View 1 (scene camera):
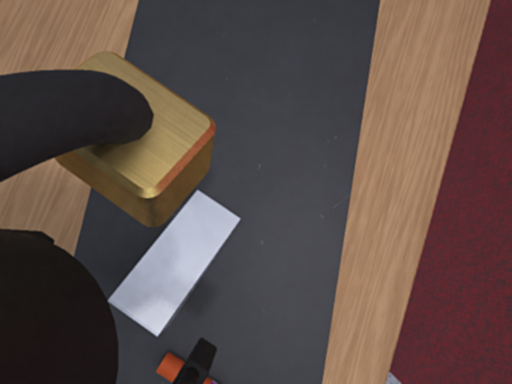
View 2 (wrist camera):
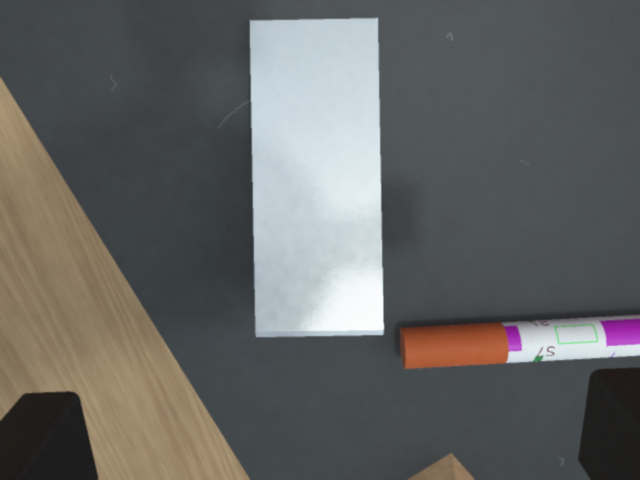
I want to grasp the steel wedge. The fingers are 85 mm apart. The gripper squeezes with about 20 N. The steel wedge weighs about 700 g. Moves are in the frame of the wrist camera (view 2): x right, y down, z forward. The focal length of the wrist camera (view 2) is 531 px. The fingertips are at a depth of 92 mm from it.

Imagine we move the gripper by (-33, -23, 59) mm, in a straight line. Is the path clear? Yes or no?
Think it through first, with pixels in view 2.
Path of the gripper's tip: (335, 427) to (211, 273)
Height above the table: 120 mm to 57 mm
Nothing is in the way.
Answer: Yes

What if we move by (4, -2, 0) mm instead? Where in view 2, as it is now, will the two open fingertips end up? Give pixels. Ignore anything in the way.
(113, 424) and (606, 404)

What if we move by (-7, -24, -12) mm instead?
(11, 310) and (574, 285)

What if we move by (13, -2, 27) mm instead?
(200, 384) and (579, 368)

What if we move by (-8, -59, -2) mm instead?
(39, 93) and (542, 68)

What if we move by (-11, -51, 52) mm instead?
(134, 179) and (447, 164)
